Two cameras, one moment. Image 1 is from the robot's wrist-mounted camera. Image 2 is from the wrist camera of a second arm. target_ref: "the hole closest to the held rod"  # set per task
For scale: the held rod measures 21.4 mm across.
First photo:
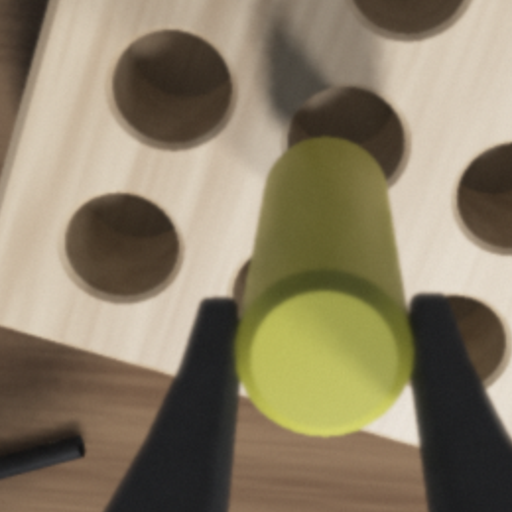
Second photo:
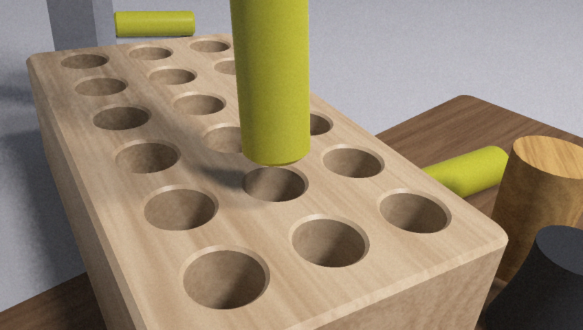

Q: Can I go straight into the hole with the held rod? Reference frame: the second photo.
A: Not yet. Tilt the held rod's back end 6 deg right and 4 deg closer to the camera, pivoting on its tip. Shift the held rod 0.005 m farther from the camera. Then slide it straight in.
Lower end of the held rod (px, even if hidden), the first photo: (325,194)
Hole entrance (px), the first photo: (346,144)
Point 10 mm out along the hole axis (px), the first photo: (347,165)
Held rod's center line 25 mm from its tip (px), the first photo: (325,241)
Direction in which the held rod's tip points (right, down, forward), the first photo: [0.01, -0.22, 0.98]
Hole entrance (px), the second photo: (273,181)
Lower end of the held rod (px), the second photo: (276,153)
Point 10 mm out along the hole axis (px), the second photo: (275,155)
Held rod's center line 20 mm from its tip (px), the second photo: (273,93)
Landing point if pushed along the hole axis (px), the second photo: (274,190)
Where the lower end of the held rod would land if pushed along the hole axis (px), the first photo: (324,163)
